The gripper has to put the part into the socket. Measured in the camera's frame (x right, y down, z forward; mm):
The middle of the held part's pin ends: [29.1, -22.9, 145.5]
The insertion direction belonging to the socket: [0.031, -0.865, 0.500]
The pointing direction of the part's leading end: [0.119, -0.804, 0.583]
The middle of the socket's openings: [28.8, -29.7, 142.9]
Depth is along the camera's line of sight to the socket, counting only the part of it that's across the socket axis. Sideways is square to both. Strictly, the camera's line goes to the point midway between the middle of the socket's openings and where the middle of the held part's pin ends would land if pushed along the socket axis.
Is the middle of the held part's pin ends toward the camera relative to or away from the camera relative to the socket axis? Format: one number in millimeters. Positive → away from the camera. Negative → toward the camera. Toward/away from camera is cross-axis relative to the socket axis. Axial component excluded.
6
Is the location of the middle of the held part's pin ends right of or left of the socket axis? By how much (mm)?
Left, 1 mm
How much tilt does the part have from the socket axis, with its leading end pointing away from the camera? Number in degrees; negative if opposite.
7
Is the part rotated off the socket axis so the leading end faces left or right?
Right
